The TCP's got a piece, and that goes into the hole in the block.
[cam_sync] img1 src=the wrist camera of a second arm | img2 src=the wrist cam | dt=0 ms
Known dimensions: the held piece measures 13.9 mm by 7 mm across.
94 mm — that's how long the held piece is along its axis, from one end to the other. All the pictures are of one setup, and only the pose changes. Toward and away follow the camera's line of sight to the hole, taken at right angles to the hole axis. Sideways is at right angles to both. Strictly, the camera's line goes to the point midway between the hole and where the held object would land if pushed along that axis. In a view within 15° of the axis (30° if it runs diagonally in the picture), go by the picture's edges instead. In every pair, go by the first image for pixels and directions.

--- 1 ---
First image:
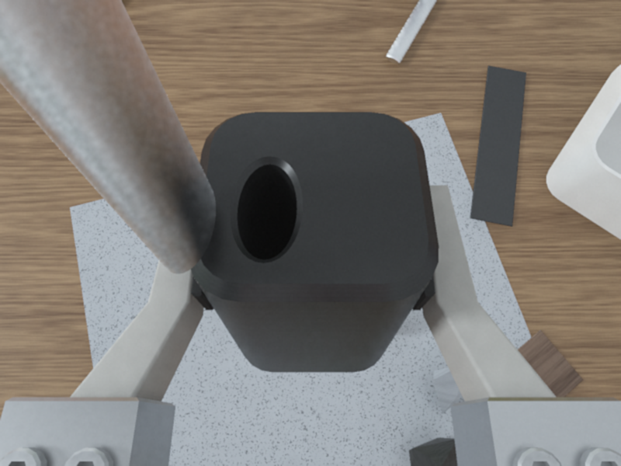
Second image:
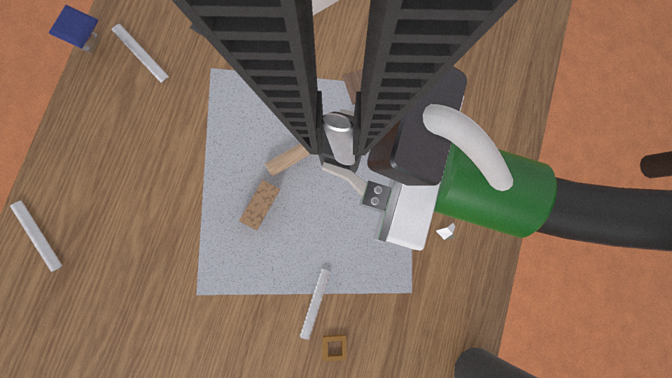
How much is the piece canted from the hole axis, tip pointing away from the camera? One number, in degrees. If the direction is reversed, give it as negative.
-2
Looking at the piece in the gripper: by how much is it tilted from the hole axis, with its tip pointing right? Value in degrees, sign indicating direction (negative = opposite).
3
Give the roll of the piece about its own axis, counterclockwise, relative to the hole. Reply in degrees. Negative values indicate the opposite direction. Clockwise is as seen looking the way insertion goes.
-1
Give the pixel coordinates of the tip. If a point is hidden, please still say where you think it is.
(189, 225)
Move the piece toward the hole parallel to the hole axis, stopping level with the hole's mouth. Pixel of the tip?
(193, 232)

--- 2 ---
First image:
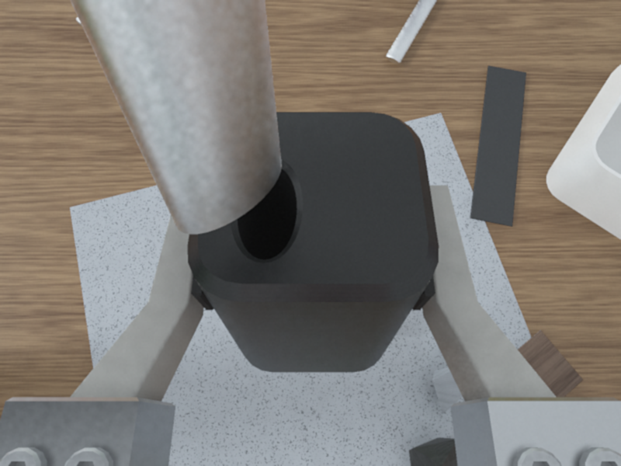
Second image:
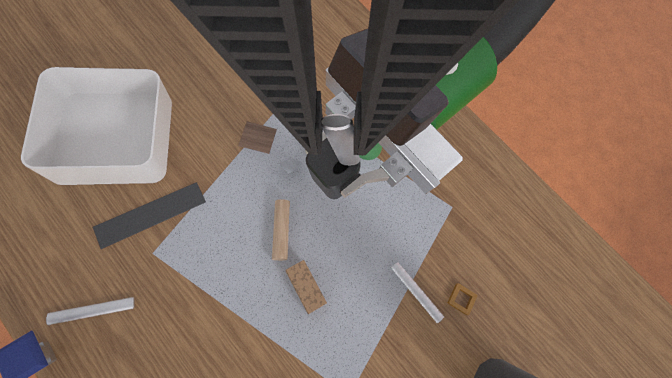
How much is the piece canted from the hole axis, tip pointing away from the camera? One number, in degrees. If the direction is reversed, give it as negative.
-6
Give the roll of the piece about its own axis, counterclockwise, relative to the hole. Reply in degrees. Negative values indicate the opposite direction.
-42
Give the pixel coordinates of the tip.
(232, 195)
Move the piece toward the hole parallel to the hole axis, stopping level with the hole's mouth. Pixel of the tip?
(244, 237)
